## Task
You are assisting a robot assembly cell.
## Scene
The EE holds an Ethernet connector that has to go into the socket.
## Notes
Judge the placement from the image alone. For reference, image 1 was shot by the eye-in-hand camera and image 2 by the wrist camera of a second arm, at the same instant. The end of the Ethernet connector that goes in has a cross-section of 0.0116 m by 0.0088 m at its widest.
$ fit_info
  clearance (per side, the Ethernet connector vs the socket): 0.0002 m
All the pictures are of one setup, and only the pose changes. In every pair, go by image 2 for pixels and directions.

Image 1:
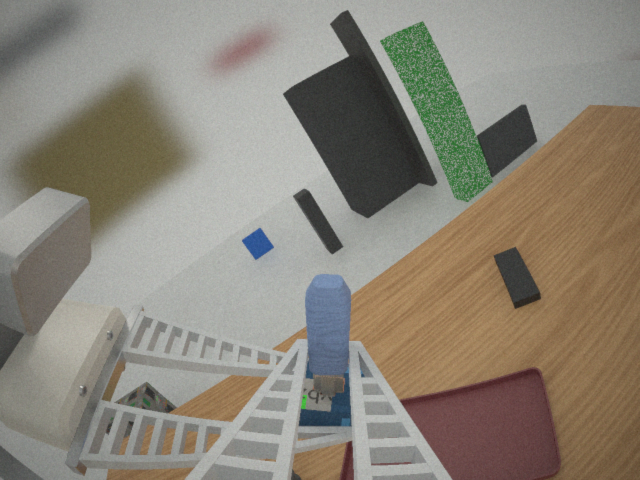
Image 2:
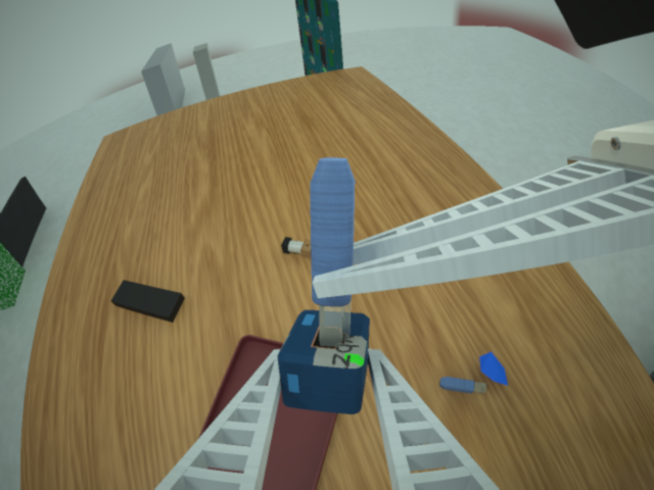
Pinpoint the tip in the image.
(332,336)

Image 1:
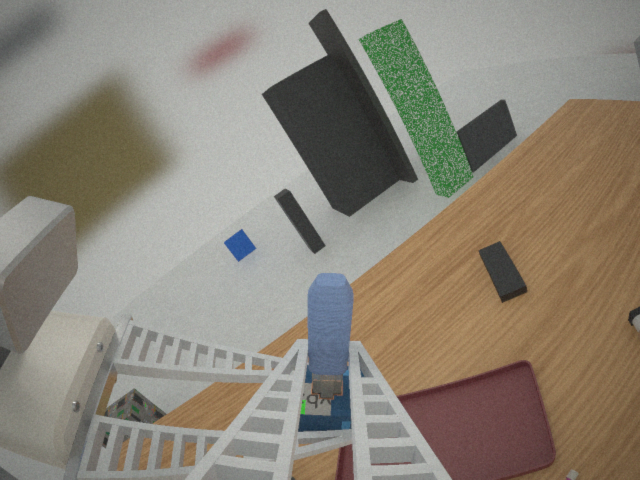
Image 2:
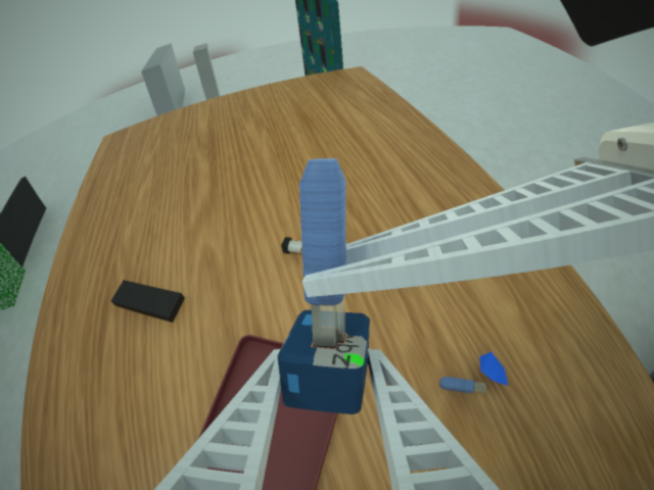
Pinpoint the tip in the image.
(326,336)

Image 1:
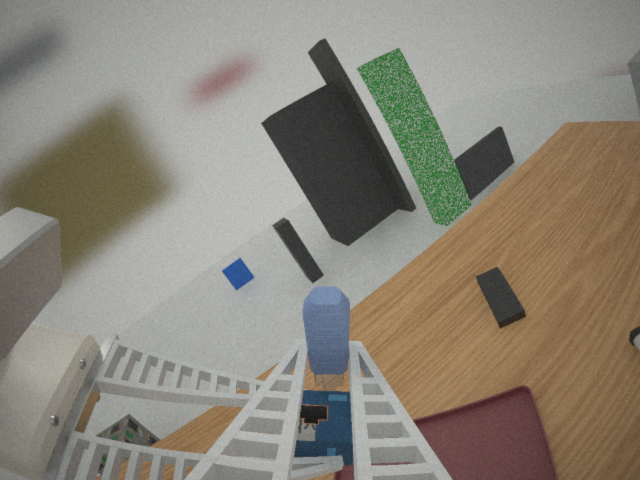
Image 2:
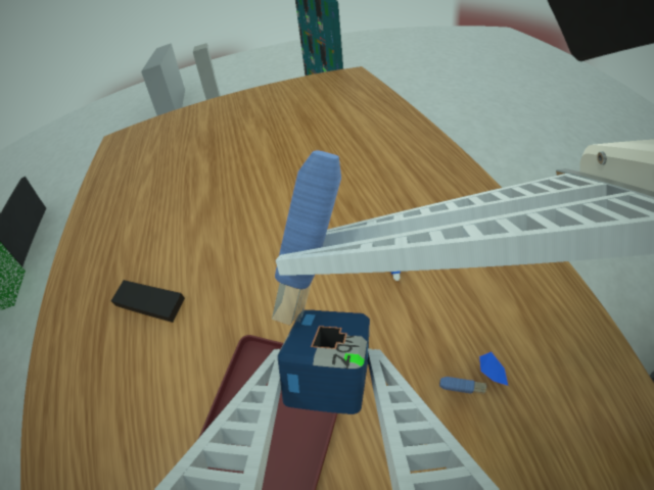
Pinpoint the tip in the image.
(285,313)
